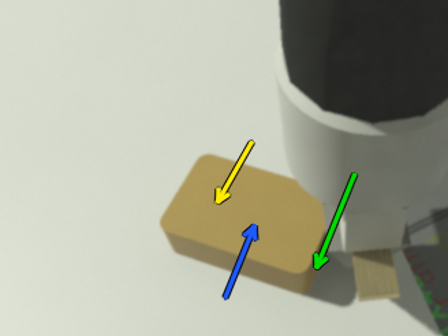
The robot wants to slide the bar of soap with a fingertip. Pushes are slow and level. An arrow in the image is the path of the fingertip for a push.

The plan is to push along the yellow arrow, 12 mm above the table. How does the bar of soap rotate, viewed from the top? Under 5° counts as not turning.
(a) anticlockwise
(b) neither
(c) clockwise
a
